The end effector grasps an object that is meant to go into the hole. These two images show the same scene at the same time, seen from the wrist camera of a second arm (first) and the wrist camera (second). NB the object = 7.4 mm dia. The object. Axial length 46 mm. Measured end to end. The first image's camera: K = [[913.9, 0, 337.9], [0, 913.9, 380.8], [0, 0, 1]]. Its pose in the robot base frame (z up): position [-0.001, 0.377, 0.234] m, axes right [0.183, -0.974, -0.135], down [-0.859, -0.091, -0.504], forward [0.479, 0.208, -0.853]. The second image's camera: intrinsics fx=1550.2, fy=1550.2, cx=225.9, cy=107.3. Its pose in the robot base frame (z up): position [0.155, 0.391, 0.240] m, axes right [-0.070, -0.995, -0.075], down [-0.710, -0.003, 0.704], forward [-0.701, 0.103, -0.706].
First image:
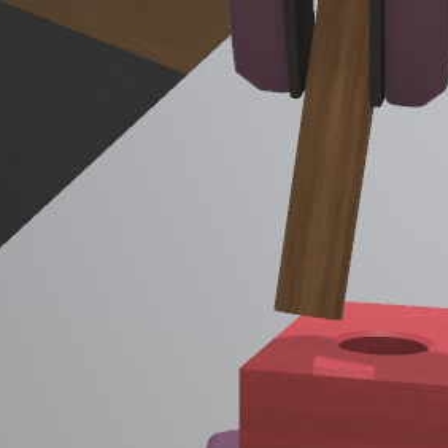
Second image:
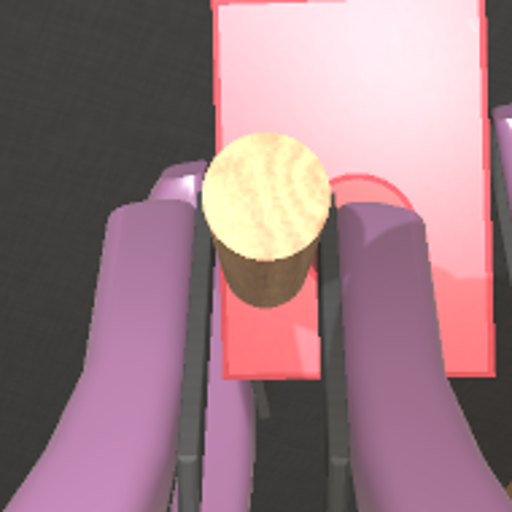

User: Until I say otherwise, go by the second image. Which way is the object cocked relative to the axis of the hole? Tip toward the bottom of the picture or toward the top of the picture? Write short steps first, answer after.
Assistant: Tip at (265, 265)
30 mm back along its center line: (265, 227)
If it were straight, that would be at (229, 317)
The difference has a component of 89.0 px toward the top of the picture
At about 14.79 px/mm, that's 89.0 / 14.79 = 6.0 mm
Its rear end leans asin(6.0 / 30) = 12° that way, so its tip points toward the bottom of the picture
Final answer: Down
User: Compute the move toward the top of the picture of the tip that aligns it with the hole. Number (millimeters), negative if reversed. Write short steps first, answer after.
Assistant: Tip at (265, 265), hole at (357, 235)
Gap along the axis ≈ 2.9 mm
Pushed straight in, it lands at (268, 261)
Its miss has a component of 27.1 px toward the bottom of the picture
Scale that way ≈ 11.32 px/mm
Offset = 27.1 / 11.32 = 2.4 mm
Final answer: +2.4
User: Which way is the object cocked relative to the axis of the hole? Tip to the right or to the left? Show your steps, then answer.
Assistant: Tip at (265, 265)
30 mm back along its center line: (265, 227)
If it were straight, that would be at (229, 317)
The difference has a component of 35.1 px to the right
At about 14.75 px/mm, that's 35.1 / 14.75 = 2.4 mm
Its rear end leans asin(2.4 / 30) = 5° that way, so its tip points to the left
Final answer: Left
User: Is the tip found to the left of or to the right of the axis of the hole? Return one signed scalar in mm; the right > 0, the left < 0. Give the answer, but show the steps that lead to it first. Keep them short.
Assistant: Tip at (265, 265), hole at (357, 235)
Gap along the axis ≈ 2.9 mm
Pushed straight in, it lands at (268, 261)
Its miss has a component of 89.3 px to the left
Scale that way ≈ 11.34 px/mm
Offset = 89.3 / 11.34 = 7.9 mm
Final answer: -7.9
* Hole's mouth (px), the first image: (383, 342)
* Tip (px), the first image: (307, 315)
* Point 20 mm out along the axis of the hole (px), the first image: (391, 152)
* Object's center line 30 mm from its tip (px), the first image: (349, 27)
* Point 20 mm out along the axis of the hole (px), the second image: (351, 261)
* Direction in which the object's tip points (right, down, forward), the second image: [0.02, 0.19, 0.98]
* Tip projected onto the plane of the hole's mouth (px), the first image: (307, 341)
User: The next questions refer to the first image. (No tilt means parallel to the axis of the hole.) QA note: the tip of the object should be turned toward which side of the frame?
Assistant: Right
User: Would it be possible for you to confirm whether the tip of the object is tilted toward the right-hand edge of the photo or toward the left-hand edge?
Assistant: It is tilted toward the left-hand edge.
